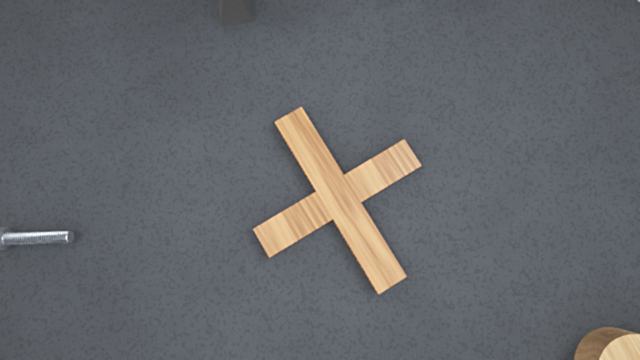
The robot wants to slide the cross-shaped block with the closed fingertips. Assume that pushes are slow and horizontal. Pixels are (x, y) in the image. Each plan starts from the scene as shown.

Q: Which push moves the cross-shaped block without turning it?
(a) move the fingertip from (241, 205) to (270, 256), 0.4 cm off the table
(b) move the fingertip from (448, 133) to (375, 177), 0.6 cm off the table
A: (b)
